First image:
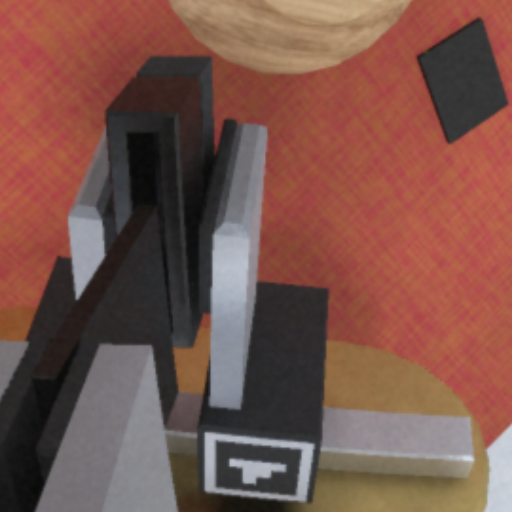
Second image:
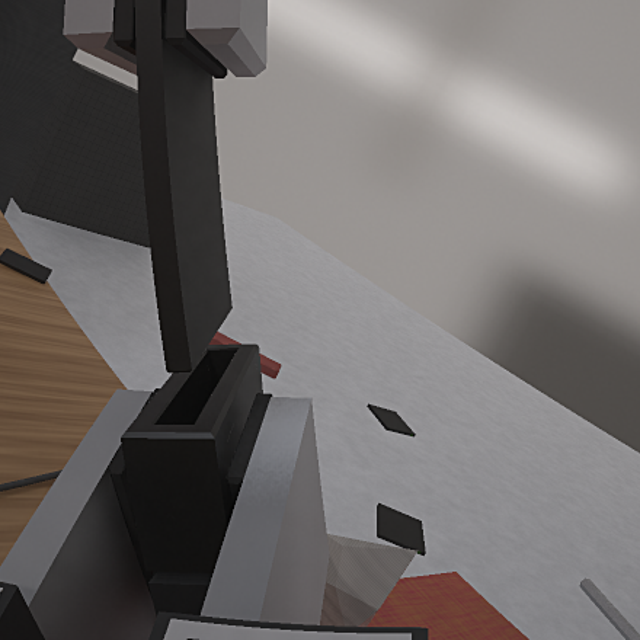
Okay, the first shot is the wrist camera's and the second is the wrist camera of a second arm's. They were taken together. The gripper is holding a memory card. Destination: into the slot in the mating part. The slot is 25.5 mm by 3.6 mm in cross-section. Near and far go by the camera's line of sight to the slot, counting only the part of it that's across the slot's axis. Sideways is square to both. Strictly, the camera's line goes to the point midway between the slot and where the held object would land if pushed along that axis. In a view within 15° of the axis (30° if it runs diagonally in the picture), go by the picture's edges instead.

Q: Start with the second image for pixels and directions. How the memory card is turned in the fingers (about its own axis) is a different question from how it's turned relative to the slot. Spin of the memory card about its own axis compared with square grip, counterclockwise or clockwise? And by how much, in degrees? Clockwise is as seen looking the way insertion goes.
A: 0 degrees

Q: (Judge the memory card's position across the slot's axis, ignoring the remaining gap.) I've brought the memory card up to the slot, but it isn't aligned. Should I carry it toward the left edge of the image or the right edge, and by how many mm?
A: The left edge, 1 mm

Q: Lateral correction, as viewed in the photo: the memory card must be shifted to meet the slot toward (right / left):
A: Left

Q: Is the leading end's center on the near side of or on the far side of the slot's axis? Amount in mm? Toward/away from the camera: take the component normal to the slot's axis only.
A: near side, 5 mm

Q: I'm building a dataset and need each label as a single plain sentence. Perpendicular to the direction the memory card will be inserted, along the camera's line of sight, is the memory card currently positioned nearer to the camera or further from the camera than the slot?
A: It is positioned nearer to the camera.

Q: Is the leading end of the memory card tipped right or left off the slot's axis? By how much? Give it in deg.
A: right, 2 degrees
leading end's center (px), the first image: (158, 302)
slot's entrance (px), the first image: (149, 238)
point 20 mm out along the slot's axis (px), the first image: (105, 330)
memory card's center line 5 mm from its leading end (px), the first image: (147, 326)
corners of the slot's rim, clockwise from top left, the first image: (125, 132), (157, 133), (172, 332), (143, 331)
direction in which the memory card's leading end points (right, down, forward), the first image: [0.04, -0.29, 0.95]
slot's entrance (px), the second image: (201, 380)
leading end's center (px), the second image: (205, 336)
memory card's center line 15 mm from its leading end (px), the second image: (188, 177)
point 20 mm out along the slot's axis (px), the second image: (186, 186)
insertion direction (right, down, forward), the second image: [0.04, 1.00, 0.06]
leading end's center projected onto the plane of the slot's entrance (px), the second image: (211, 395)
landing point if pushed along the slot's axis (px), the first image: (168, 277)
